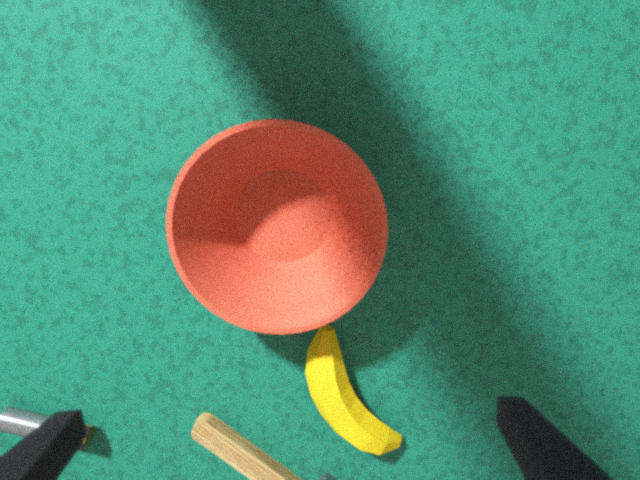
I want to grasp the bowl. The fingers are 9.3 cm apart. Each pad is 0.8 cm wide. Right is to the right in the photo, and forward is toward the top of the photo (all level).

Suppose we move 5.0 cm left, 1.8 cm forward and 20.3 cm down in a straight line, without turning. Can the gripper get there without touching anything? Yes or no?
Yes
